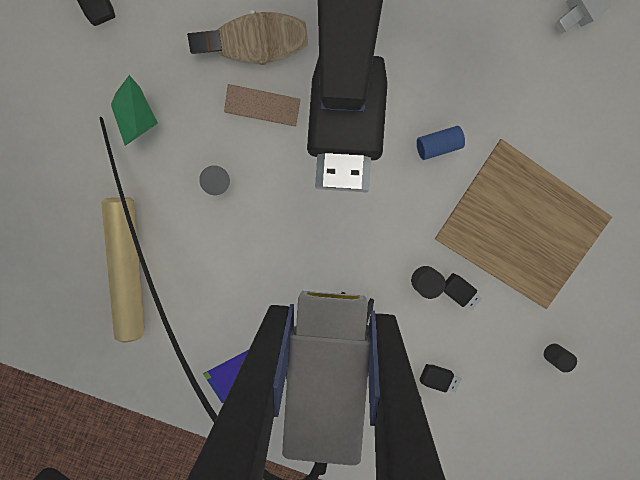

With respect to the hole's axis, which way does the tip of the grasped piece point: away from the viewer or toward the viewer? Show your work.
Tip at [341, 189]
10 mm back along its center line: [344, 151]
If it were straight, that would be at [344, 150]
The difference has a component of 0.5 px away from the viewer
At about 0.55 px/mm, that's 0.5 / 0.55 = 0.9 mm
Its tail end leans asin(0.9 / 10) = 5° that way, so its tip points toward the viewer
Answer: toward
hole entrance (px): [333, 296]
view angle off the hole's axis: 78°
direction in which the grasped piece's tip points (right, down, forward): [-0.07, 1.00, -0.01]
